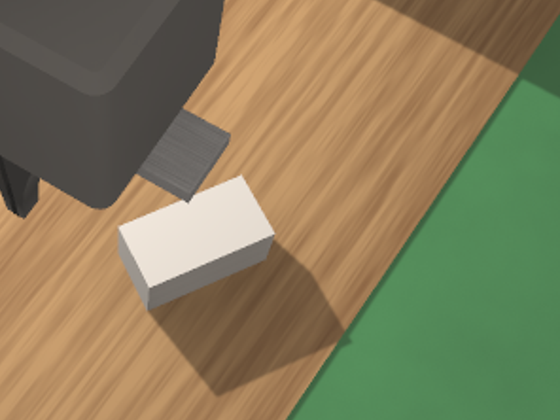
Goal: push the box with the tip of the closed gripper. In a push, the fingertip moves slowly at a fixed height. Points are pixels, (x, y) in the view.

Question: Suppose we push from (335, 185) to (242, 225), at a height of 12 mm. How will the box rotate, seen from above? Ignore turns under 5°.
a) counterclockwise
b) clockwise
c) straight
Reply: c

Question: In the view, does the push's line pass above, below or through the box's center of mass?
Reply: Through it

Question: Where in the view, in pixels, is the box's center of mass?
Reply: (194, 243)
